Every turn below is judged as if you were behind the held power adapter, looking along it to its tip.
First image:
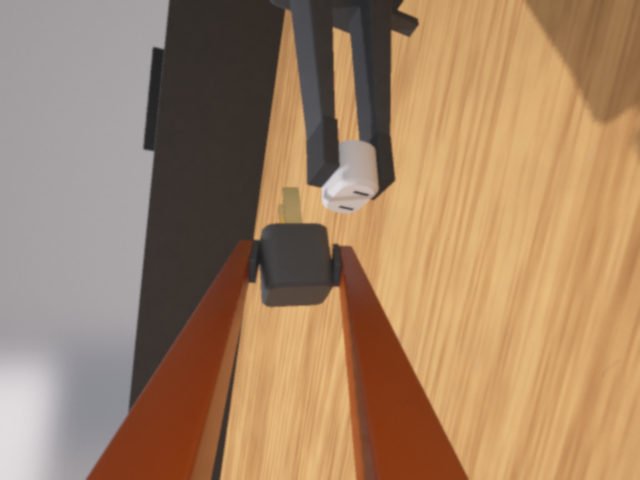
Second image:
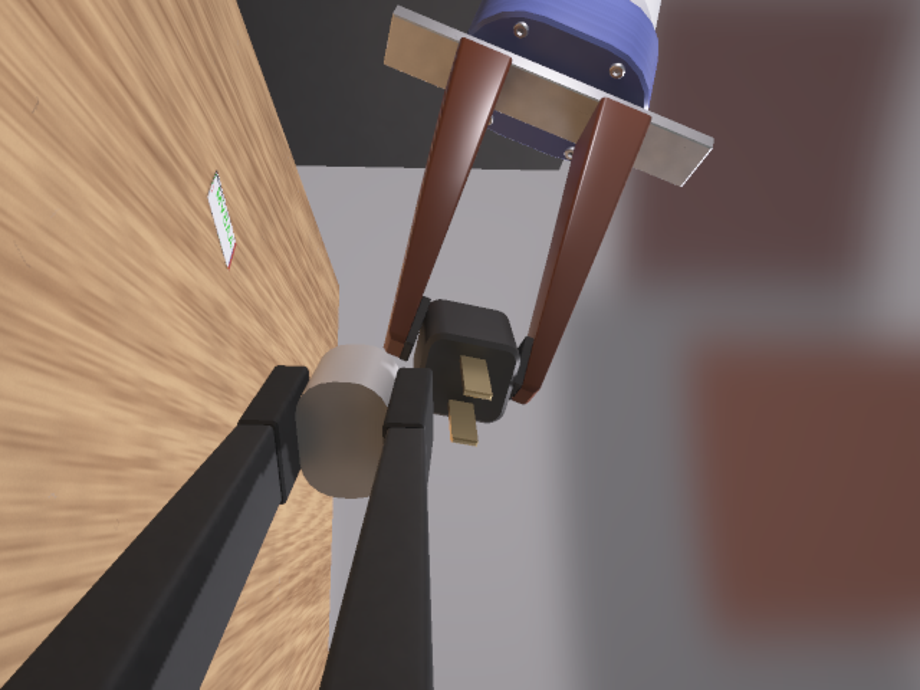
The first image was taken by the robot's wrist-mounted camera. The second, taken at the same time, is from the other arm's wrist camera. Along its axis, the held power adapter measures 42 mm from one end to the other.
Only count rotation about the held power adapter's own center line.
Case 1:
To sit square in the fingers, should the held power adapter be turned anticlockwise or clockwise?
anticlockwise
